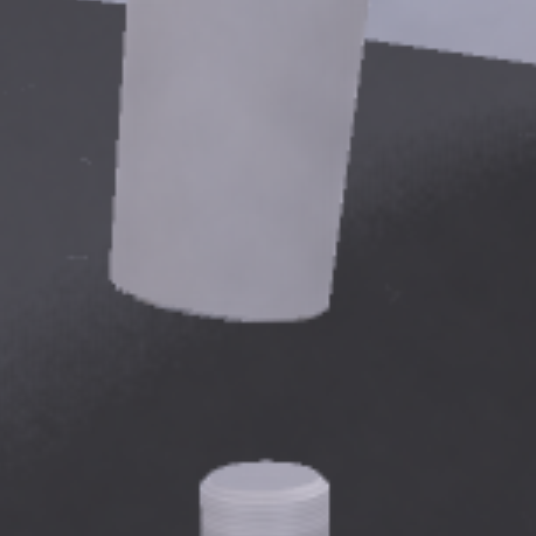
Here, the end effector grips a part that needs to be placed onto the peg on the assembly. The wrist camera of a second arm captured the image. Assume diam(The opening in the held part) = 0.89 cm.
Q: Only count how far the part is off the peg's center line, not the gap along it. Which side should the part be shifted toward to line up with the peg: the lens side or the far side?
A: the lens side

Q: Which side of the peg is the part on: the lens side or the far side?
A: the far side

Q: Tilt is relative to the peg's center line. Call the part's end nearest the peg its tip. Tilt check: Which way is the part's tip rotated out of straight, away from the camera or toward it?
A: The tip is rotated 3° away from the camera.

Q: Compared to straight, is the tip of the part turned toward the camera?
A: No

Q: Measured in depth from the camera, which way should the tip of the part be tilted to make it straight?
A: Toward the camera

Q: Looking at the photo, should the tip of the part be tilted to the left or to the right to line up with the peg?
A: To the right.

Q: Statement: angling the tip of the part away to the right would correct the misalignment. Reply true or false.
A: true

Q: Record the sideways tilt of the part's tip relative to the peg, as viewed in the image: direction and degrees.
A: Left, 8°

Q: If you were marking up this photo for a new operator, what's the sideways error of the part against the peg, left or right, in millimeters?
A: Left, 2 mm

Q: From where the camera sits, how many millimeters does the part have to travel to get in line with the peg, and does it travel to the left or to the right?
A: 2 mm, to the right
